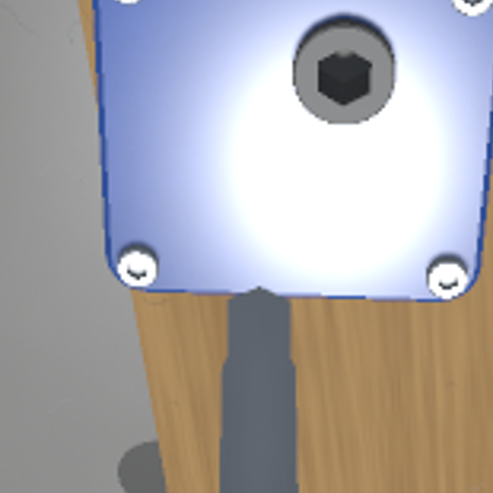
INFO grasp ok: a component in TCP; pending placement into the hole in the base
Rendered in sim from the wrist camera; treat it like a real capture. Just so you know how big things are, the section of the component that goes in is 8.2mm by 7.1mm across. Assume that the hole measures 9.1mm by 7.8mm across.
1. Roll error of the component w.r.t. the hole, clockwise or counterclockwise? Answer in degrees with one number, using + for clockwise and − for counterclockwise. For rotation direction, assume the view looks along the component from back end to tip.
1

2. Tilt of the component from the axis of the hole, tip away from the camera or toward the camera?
Toward

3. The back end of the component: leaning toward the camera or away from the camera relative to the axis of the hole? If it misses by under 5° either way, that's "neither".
Away

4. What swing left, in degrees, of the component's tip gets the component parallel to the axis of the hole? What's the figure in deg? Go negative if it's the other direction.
-3

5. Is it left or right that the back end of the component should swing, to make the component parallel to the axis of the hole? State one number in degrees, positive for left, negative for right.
3

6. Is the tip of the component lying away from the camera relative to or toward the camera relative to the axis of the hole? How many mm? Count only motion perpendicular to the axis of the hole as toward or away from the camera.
Away, 4 mm

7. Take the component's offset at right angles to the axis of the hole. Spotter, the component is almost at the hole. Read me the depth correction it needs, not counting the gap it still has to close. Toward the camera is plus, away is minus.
+4 mm

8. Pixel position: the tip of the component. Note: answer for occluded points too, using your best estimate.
[258, 310]

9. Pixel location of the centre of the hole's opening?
[344, 77]

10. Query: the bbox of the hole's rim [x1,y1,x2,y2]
[317, 48, 371, 105]

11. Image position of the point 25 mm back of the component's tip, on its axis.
[258, 472]

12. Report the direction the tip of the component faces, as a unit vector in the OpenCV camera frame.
[-0.02, -0.77, 0.64]

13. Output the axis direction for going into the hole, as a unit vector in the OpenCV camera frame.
[0.02, -0.59, 0.81]

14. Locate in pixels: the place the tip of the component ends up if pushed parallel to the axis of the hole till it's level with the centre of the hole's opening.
[279, 99]

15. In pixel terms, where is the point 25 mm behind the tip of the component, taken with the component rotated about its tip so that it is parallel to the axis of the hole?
[247, 426]
